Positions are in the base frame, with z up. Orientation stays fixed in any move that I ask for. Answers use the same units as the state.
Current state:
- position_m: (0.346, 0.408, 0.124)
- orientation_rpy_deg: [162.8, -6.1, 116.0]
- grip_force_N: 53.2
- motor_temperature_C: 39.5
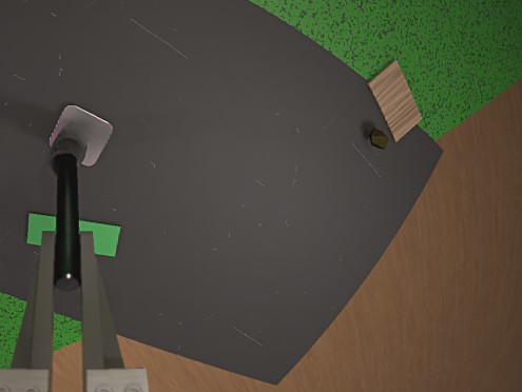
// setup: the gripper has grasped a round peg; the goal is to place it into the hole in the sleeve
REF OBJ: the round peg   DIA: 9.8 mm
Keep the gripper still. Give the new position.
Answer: (0.346, 0.408, 0.124)
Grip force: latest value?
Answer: 53.2 N
